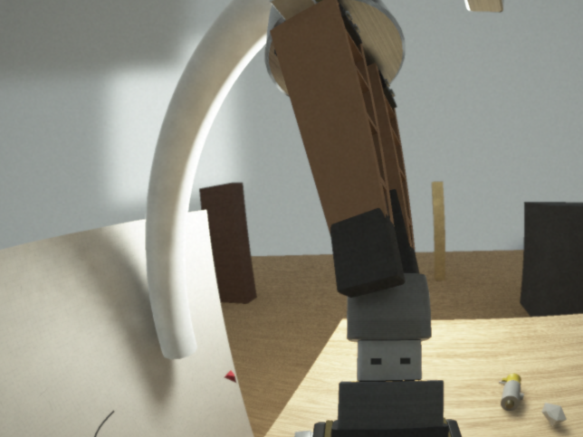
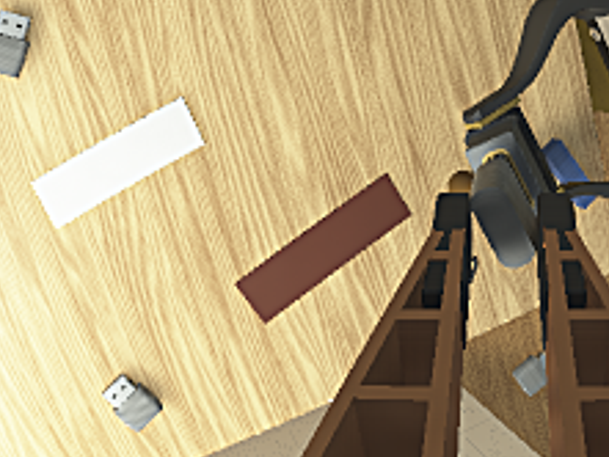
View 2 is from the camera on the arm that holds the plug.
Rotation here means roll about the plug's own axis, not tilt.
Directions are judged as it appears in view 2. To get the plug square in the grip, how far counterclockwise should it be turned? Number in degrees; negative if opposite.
-25.7
